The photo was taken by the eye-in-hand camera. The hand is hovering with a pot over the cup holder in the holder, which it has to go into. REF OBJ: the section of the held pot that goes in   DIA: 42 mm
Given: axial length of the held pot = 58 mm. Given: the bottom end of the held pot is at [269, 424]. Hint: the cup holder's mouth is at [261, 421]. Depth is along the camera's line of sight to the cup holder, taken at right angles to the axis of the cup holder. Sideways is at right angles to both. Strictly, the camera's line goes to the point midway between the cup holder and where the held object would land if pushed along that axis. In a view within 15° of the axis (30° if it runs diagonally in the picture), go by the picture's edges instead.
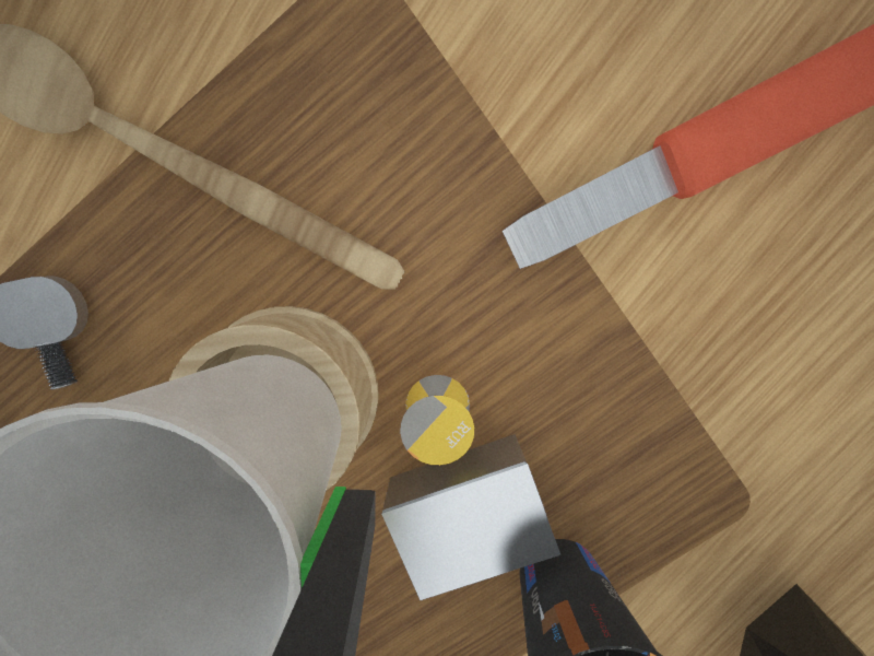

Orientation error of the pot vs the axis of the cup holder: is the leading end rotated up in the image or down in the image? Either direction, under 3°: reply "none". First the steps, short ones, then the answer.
Leading end at [269, 424]
50 mm back along its center line: [152, 544]
If it were straight, that would be at [152, 544]
The difference has a component of 0.2 px down in the image
At about 5.85 px/mm, that's 0.2 / 5.85 = 0.0 mm
Its tail end leans asin(0.0 / 50) = 0° that way
Answer: none

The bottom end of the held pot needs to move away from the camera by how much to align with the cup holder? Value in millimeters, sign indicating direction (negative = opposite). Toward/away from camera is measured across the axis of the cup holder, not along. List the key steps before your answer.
Leading end at [269, 424], cup holder at [261, 421]
Gap along the axis ≈ 4.3 mm
Pushed straight in, it lands at [275, 418]
Its miss has a component of 11.9 px toward the camera
Scale that way ≈ 3.08 px/mm
Offset = 11.9 / 3.08 = 3.9 mm
Answer: 3.9

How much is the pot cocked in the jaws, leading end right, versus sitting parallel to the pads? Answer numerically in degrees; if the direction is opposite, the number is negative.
0

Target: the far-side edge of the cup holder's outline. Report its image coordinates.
[210, 472]

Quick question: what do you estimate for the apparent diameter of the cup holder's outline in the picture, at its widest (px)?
161 px

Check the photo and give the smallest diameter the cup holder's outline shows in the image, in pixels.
145 px

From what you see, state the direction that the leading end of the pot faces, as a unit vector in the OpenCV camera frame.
[0.00, -0.18, 0.98]

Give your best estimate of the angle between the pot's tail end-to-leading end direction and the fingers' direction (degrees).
2°
